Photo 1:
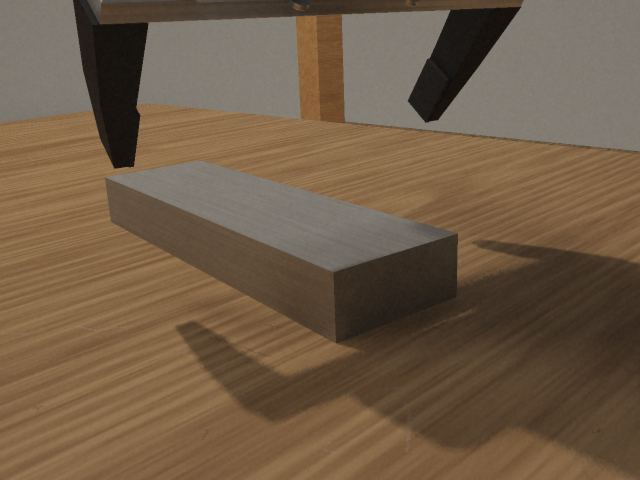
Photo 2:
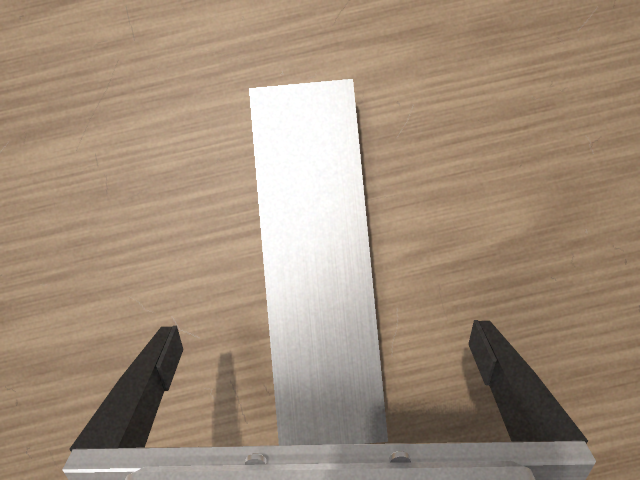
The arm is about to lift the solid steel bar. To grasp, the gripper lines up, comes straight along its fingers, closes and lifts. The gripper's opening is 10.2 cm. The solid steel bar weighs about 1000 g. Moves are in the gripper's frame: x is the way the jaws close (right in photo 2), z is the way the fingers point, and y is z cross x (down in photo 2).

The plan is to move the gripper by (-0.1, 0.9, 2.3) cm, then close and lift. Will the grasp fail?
Yes.

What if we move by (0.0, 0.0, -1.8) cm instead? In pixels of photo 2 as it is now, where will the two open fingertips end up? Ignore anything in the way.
(164, 379) and (488, 373)

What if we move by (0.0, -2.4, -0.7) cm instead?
(158, 297) and (491, 291)
